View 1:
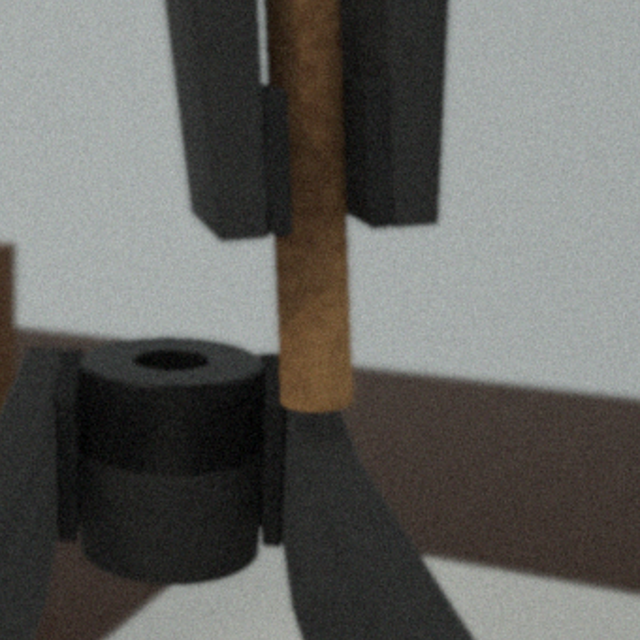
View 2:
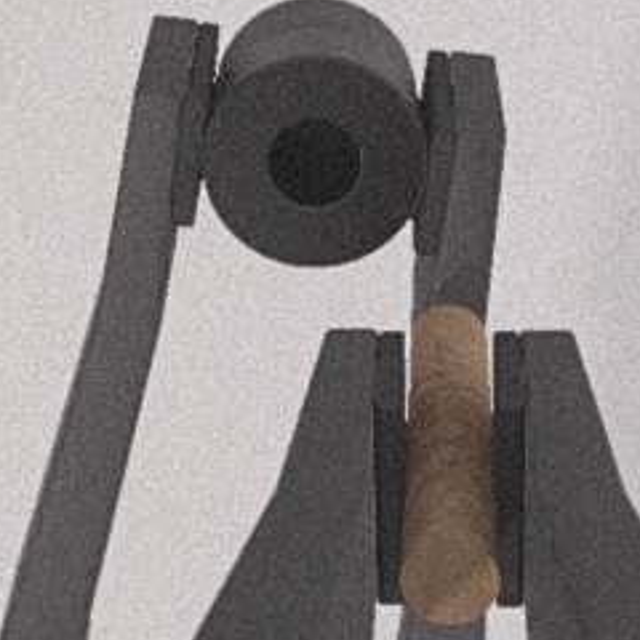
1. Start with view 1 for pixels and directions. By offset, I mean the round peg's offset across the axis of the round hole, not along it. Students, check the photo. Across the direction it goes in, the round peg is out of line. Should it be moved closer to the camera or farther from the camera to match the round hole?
Farther

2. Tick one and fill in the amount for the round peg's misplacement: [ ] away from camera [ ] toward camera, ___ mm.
Toward camera, 16 mm

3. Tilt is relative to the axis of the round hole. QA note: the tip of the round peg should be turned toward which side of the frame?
Left

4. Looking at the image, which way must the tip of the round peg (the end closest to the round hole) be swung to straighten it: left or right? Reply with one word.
left

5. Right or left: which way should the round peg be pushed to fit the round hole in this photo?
It should be pushed to the left.

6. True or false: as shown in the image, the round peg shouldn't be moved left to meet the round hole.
False
